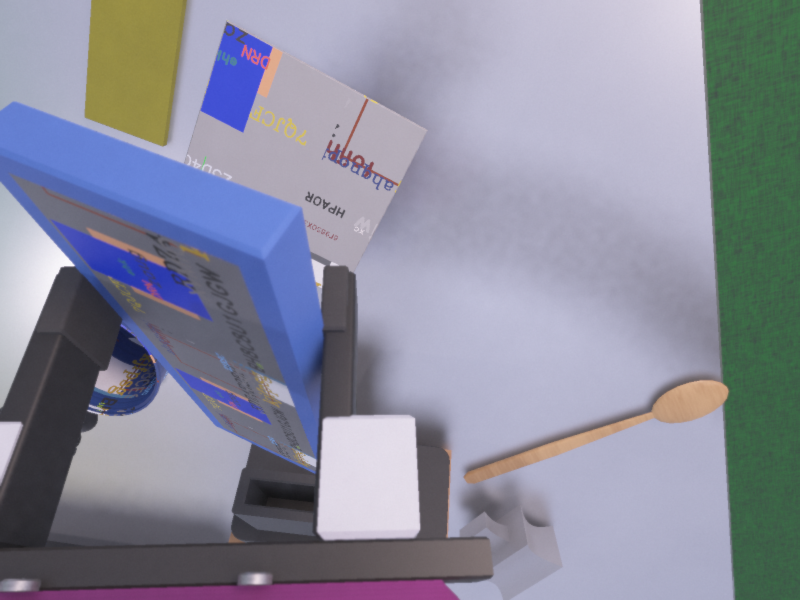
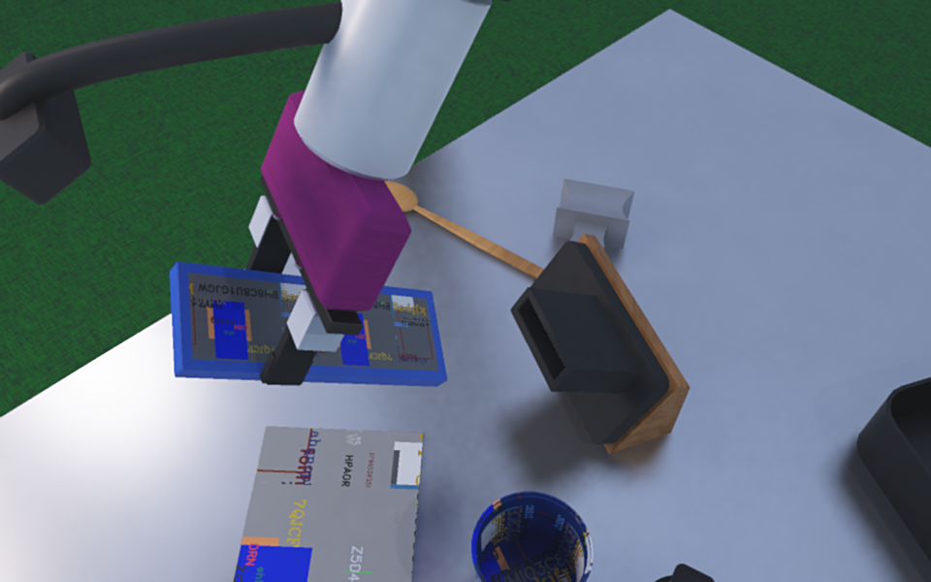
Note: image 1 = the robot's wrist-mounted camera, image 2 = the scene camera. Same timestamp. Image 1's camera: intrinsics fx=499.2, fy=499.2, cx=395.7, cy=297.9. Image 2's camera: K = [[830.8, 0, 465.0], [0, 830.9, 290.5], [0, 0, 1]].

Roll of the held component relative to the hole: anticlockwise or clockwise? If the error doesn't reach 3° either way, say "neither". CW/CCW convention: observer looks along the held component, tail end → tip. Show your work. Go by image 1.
Across its tip, its midline runs from [275, 452] to [286, 432]
Matched to the hole, that would run from [278, 453] to [283, 431]
So it's rolled about 18° clockwise
Final answer: clockwise
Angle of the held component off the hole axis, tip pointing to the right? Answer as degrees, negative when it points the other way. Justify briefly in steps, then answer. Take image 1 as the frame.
Tip at [281, 442]
50 mm back along its center line: [253, 393]
If it were straight, that would be at [252, 393]
The difference has a component of 0.7 px to the right
At about 3.52 px/mm, that's 0.7 / 3.52 = 0.2 mm
Its tail end leans asin(0.2 / 50) = 0° that way
Final answer: 0
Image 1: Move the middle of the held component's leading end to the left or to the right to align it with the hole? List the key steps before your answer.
Tip at [281, 442], hole at [300, 497]
Gap along the axis ≈ 68.2 mm
Pushed straight in, it lands at [304, 481]
Its miss has a component of 2.4 px to the right
Scale that way ≈ 2.08 px/mm
Offset = 2.4 / 2.08 = 1.2 mm
Final answer: left
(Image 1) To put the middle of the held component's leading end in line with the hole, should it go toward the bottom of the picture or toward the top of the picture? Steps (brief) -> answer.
Tip at [281, 442], hole at [300, 497]
Gap along the axis ≈ 68.2 mm
Pushed straight in, it lands at [304, 481]
Its miss has a component of 15.3 px toward the top of the picture
Scale that way ≈ 2.18 px/mm
Offset = 15.3 / 2.18 = 7.0 mm
Final answer: down
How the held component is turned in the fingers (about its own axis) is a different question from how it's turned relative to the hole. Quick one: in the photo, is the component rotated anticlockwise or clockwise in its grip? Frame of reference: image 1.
It's rotated clockwise in its grip.
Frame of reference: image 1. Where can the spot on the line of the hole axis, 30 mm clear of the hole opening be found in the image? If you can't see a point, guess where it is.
[291, 483]
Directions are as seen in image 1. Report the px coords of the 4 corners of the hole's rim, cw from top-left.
[249, 478], [355, 490], [352, 515], [243, 503]
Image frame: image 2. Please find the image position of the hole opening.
[539, 338]
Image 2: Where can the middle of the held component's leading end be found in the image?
[435, 338]
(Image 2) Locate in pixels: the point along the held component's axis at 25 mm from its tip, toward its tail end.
[395, 335]
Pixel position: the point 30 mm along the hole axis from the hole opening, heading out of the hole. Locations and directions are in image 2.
[499, 334]
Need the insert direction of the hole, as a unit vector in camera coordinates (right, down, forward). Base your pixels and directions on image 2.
[0.80, 0.09, 0.59]
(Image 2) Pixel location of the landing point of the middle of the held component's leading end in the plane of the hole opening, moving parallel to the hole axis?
[532, 345]
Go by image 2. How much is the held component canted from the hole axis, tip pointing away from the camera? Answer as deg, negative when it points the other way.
0
